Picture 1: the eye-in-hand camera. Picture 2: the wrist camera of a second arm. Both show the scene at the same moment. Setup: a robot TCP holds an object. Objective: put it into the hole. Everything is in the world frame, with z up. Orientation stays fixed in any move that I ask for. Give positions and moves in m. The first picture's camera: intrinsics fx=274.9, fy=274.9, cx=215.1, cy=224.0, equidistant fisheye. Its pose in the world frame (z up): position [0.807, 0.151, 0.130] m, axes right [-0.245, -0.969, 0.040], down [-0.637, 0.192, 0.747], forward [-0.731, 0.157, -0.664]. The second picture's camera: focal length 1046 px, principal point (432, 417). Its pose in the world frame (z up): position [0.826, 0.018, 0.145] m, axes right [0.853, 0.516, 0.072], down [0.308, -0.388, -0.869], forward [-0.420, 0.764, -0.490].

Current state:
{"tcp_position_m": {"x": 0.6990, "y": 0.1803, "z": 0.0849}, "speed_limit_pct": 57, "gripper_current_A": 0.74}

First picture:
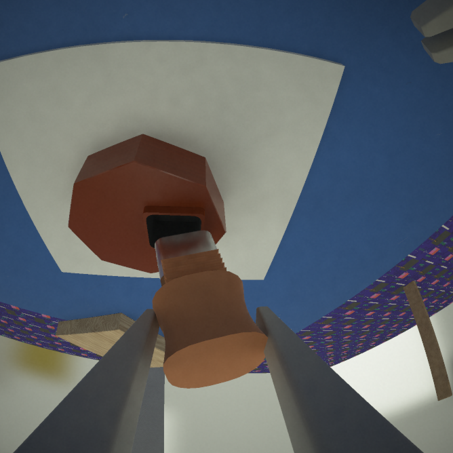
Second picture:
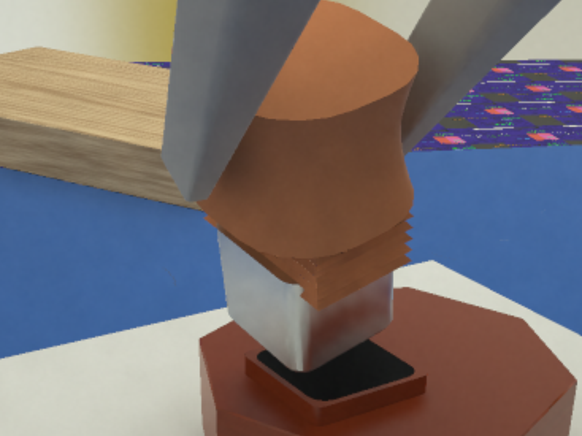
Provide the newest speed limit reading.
57%
